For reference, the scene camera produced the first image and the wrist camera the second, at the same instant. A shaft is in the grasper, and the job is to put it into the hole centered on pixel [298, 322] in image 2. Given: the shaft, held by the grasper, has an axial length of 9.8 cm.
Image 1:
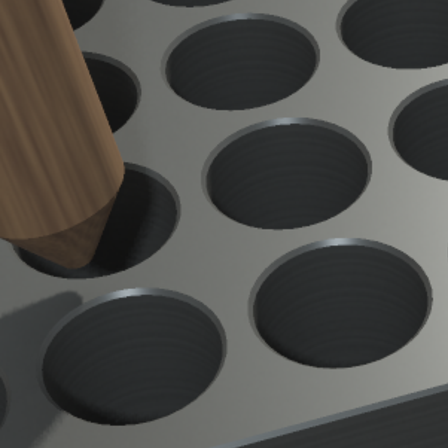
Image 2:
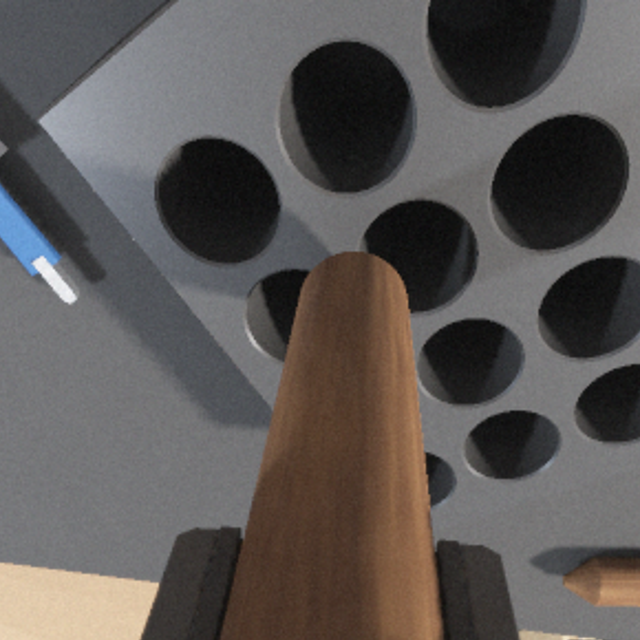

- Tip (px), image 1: (77, 258)
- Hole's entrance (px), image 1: (131, 354)
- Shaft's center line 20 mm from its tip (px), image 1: (24, 132)
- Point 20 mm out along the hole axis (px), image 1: (103, 234)
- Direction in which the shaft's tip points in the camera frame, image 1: [0.17, 0.73, 0.66]
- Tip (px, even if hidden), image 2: (354, 284)
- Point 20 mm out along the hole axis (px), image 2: (287, 380)
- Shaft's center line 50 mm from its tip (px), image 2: (346, 421)
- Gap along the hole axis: 3.7 mm
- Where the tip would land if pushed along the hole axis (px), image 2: (355, 274)
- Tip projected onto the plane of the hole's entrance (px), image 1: (83, 279)

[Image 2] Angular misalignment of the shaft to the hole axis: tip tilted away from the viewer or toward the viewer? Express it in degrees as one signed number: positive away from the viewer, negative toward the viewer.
9

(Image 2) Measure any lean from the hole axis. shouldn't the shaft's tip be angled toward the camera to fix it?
yes

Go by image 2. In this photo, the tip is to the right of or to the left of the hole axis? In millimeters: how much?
Right, 9.9 mm

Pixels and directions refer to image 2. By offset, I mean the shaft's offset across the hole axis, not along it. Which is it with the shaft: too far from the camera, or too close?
Too close to the camera, 12.2 mm.

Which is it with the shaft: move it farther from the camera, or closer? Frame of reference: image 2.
Move it farther from the camera, 12.2 mm.
